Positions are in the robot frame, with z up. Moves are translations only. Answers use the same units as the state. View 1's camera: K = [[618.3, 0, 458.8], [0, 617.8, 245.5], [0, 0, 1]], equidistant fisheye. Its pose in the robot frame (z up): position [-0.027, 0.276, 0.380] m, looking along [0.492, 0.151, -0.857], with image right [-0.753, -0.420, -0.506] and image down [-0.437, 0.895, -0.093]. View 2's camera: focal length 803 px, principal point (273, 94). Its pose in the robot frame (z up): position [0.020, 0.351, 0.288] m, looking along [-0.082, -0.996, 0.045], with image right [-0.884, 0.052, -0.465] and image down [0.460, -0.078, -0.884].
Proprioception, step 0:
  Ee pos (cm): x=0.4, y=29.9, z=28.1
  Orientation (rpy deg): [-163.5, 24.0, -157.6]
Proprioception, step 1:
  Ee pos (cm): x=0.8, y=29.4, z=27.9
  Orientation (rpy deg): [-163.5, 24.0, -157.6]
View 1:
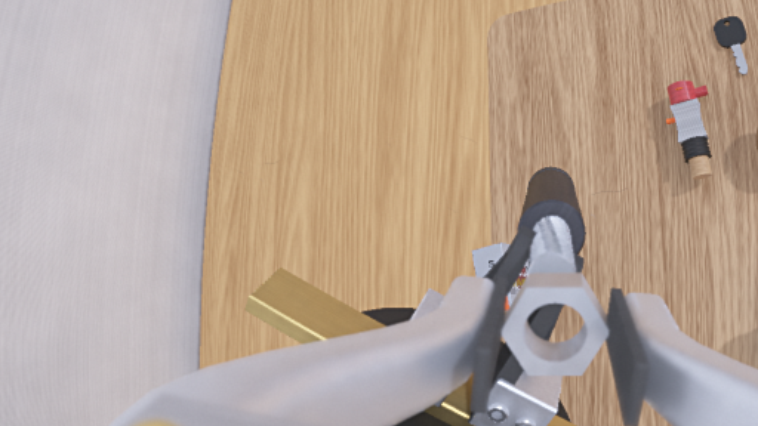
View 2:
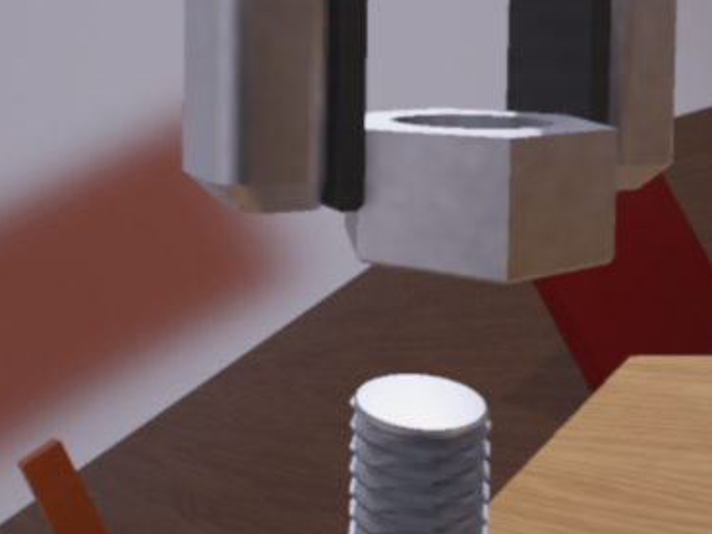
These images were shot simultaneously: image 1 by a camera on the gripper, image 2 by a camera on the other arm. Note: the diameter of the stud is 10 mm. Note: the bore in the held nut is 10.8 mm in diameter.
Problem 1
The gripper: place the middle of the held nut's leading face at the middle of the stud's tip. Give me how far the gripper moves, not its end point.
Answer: x=0.7, y=-0.4, z=-0.9
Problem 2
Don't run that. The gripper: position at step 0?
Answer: x=0.4, y=29.9, z=28.1
